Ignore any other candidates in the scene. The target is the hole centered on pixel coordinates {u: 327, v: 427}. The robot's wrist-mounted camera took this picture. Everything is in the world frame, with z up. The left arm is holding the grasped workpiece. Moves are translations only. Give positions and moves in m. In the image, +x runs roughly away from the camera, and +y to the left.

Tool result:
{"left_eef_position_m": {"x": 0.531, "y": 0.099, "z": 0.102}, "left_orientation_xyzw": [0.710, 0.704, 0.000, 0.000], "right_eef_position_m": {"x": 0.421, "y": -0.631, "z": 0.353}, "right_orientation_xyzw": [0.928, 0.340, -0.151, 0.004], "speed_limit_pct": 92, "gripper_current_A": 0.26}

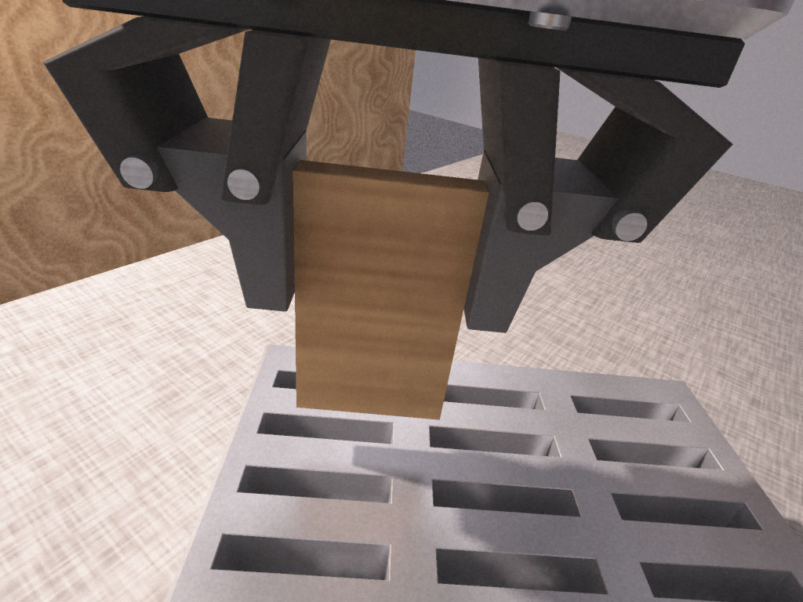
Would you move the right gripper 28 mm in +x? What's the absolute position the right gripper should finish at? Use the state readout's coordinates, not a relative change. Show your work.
Now at {"x": 0.421, "y": -0.631, "z": 0.353}
Move by {"x": 0.028, "y": 0.000, "z": 0.000}
x: 0.421 + 0.028 = 0.449
y: -0.631 + 0.000 = -0.631
z: 0.353 + 0.000 = 0.353
=> {"x": 0.449, "y": -0.631, "z": 0.353}

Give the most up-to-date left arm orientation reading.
[0.710, 0.704, 0.000, 0.000]

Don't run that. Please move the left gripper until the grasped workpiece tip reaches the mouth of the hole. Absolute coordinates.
{"x": 0.536, "y": 0.109, "z": 0.088}
